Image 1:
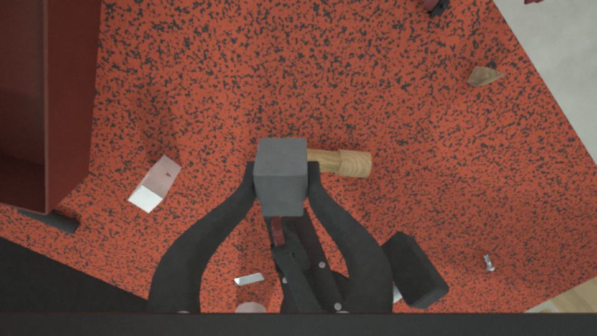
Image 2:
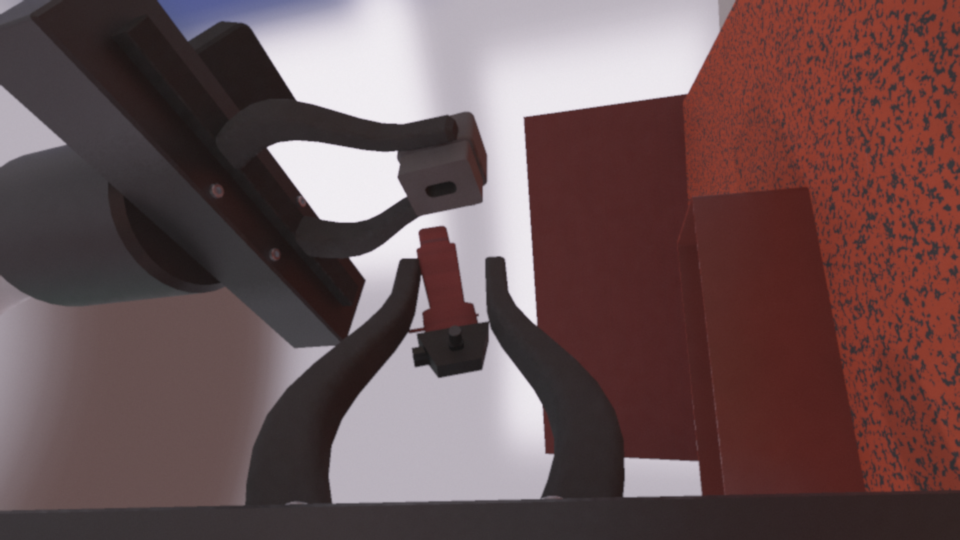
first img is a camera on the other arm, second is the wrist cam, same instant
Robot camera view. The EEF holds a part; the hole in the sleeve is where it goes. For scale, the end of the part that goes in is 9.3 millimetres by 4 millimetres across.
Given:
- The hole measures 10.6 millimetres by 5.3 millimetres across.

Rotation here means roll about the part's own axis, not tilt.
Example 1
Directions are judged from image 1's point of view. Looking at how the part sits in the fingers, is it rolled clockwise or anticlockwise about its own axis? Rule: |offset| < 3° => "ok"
ok
